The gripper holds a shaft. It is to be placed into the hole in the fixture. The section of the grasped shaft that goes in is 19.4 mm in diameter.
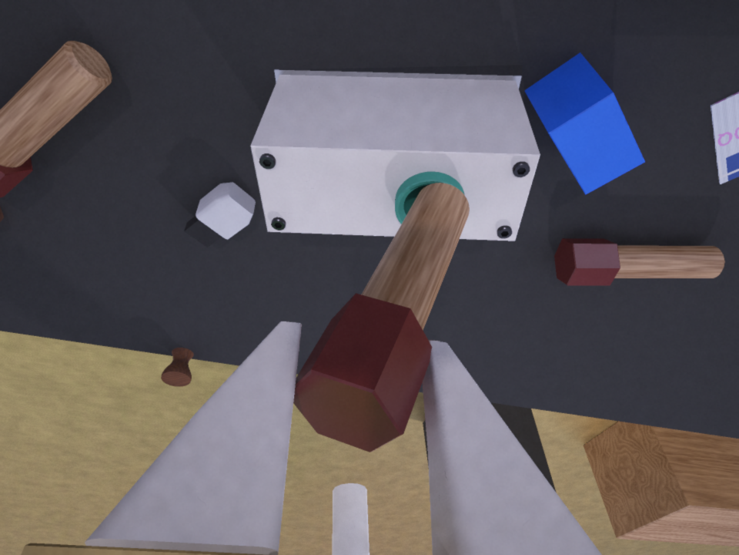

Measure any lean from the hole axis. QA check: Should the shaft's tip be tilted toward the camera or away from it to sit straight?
The tip should be tilted 8° toward the camera.
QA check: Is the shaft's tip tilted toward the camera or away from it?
The tip is tilted 8° away from the camera.
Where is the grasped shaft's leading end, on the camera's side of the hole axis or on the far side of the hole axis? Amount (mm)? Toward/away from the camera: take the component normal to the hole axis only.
Camera's side, 5 mm
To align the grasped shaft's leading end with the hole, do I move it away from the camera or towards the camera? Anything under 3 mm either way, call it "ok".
Away
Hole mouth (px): (430, 209)
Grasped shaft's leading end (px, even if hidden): (443, 204)
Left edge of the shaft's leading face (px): (423, 203)
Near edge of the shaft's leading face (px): (443, 185)
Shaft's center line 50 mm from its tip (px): (400, 293)
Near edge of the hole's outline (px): (428, 188)
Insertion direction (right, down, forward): [0.06, -0.73, 0.69]
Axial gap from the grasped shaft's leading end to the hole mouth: 3 mm
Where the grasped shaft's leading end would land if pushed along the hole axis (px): (443, 198)
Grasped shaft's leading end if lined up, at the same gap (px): (430, 215)
